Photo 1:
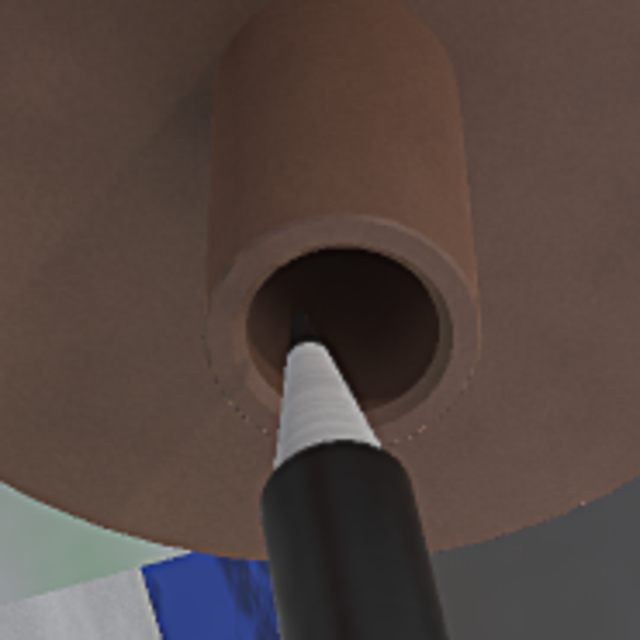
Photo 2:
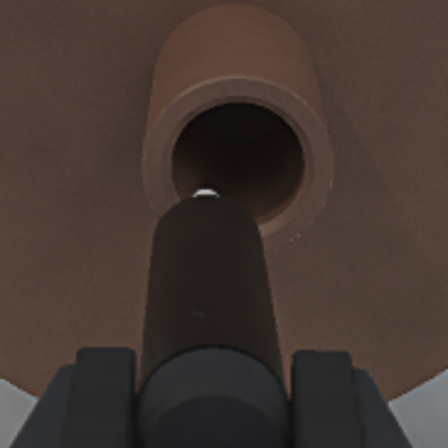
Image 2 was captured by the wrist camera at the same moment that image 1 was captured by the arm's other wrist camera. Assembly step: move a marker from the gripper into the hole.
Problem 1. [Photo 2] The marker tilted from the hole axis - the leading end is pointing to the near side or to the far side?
far side
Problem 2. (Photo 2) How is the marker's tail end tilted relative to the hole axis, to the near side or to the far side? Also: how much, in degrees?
near side, 6°
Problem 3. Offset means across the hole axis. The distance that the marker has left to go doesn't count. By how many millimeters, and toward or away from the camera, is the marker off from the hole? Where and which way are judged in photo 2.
2.8 mm away from the camera.
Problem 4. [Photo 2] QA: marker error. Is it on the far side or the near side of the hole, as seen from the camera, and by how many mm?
Far side, 2.8 mm
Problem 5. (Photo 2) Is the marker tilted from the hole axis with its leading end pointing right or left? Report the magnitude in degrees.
left, 1°
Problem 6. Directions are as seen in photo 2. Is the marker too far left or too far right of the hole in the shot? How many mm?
Left, 4.7 mm
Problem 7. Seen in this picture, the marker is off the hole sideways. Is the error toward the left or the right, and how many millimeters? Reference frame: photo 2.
Toward the left, 4.7 mm
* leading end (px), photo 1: (299, 318)
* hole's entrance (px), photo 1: (342, 341)
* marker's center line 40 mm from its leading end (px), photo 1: (353, 587)
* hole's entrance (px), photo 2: (237, 169)
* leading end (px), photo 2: (205, 191)
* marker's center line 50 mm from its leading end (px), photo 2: (209, 303)
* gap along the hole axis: 1.1 mm
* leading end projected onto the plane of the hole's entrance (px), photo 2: (205, 188)
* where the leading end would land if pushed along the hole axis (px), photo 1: (299, 311)
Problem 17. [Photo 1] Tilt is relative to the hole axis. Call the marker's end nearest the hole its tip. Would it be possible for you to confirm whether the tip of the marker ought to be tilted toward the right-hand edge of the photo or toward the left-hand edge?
It ought to be tilted toward the right-hand edge.
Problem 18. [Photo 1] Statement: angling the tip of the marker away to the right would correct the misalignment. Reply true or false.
true
